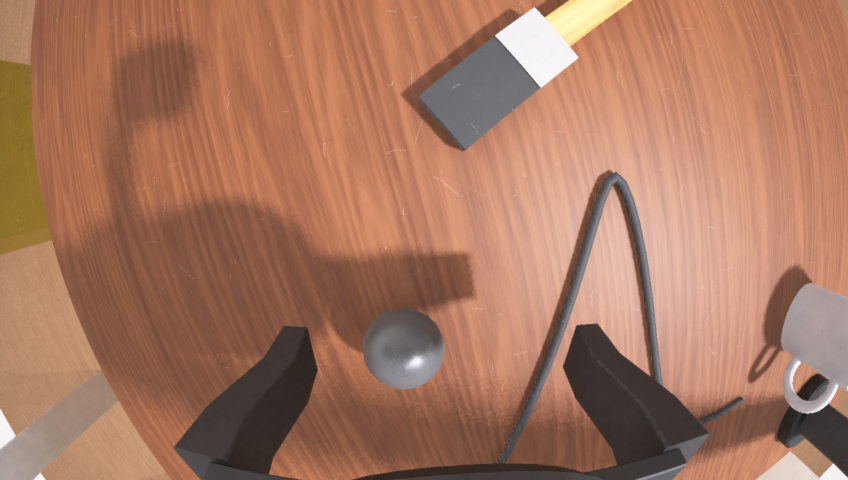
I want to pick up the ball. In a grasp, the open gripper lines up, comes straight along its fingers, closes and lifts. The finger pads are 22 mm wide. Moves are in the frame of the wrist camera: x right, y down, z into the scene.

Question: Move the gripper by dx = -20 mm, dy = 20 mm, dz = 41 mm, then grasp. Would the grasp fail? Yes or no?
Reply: No

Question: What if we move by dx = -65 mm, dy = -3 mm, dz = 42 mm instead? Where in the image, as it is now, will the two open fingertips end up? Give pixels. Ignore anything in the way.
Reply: (221, 310) and (400, 318)
